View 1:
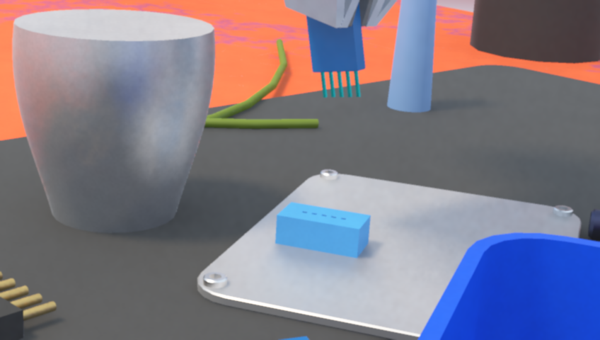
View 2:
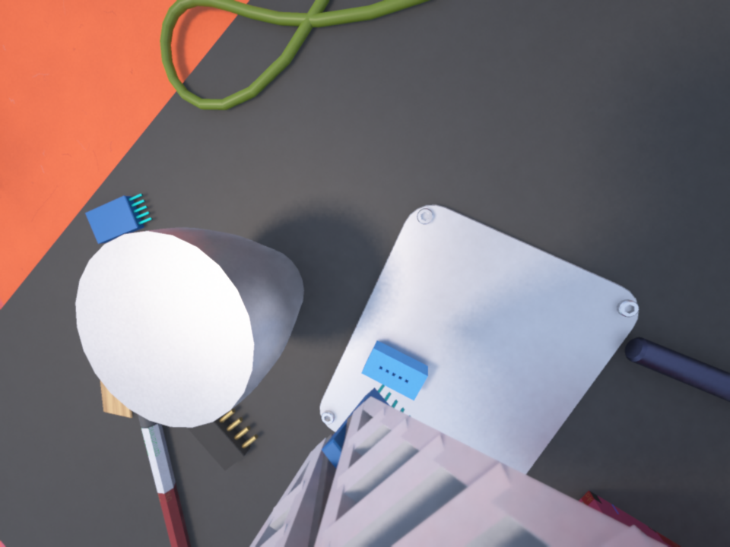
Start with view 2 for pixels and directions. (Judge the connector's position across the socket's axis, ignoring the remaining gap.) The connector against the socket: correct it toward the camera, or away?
away

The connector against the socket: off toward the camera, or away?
toward the camera

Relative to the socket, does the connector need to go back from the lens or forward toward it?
Back from the lens, 9 mm.

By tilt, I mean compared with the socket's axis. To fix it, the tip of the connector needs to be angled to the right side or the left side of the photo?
It needs to be angled to the left side.

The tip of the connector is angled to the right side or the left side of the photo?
It is angled to the right side.

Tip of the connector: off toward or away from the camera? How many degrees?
Away, 5°

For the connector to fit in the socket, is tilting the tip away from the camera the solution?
No

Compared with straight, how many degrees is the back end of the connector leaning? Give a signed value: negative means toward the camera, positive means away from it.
-5°

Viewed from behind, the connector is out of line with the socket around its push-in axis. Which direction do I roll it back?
Counterclockwise

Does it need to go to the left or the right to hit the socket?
left

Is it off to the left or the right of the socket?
right

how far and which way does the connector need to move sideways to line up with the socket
2 mm left
